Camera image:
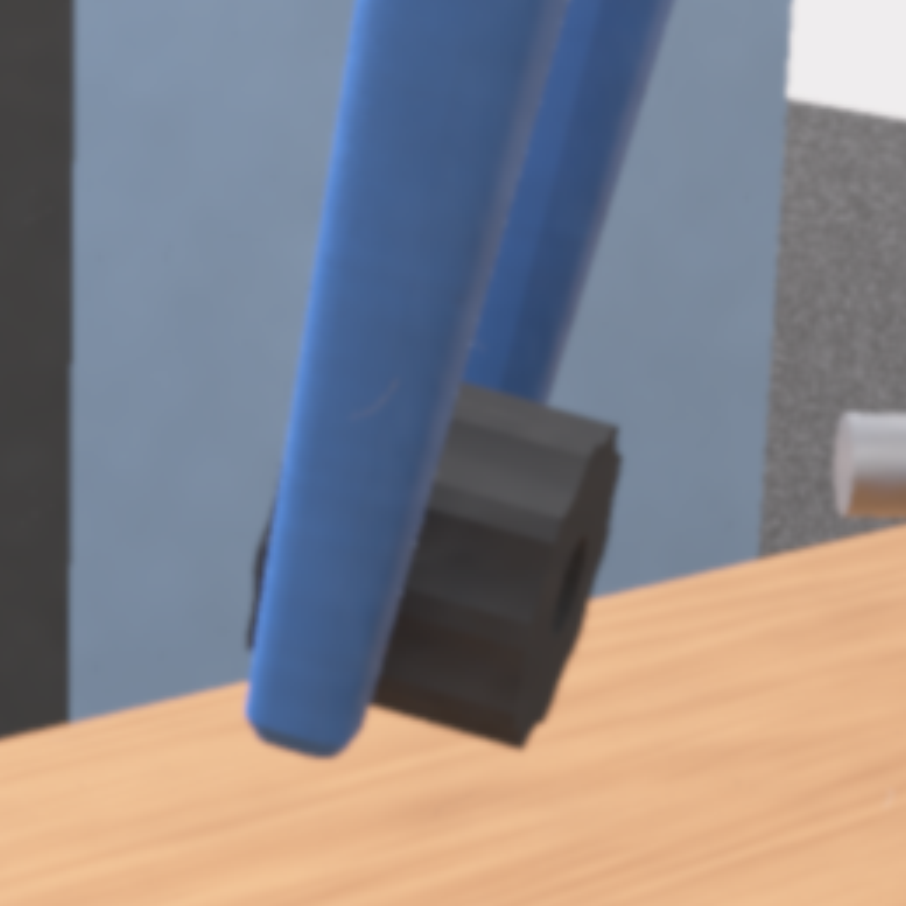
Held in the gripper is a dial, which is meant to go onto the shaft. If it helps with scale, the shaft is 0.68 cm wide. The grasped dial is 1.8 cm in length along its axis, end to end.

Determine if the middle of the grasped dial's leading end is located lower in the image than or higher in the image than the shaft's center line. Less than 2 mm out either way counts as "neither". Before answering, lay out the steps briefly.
Leading end at x=569, y=587, shaft at x=843, y=464
Gap along the axis ≈ 17.6 mm
Pushed straight on, it lands at x=831, y=591
Its miss has a component of 127.1 px toward the bottom of the picture
Scale that way ≈ 14.99 px/mm
Offset = 127.1 / 14.99 = 8.5 mm
=> Lower
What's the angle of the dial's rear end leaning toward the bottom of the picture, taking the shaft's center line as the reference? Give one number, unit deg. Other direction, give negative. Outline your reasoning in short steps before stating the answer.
Leading end at x=569, y=587
10 mm back along its center line: x=426, y=545
If it were straight, that would be at x=416, y=584
The difference has a component of 38.8 px toward the top of the picture
At about 15.18 px/mm, that's 38.8 / 15.18 = 2.6 mm
Its rear end leans asin(2.6 / 10) = 15° that way, so its leading end points toward the bottom of the picture
=> -15
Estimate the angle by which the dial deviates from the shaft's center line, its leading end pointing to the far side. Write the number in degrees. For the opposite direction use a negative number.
-15
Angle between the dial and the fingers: 90°
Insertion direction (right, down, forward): [0.98, 0.03, 0.19]
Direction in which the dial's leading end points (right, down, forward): [0.96, 0.27, -0.07]
